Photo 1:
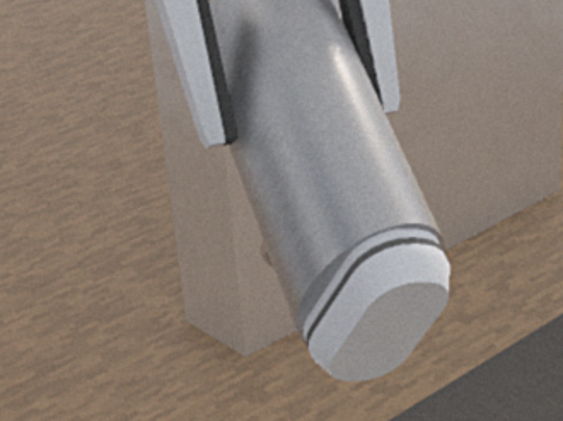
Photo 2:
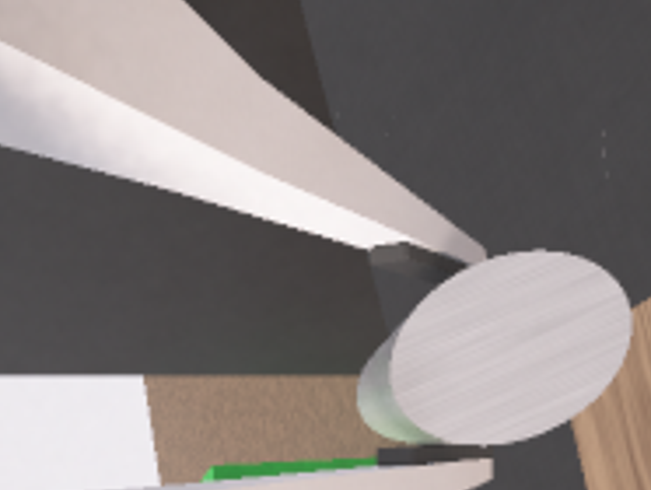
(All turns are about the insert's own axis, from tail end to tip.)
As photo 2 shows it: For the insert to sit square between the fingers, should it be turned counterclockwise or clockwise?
Clockwise
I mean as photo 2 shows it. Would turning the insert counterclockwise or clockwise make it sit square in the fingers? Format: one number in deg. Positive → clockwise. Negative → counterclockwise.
21
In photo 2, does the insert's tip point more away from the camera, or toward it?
Away
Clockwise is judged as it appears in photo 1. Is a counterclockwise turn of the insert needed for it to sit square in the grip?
Yes
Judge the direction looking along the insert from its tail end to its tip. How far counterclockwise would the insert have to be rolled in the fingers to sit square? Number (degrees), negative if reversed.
-21
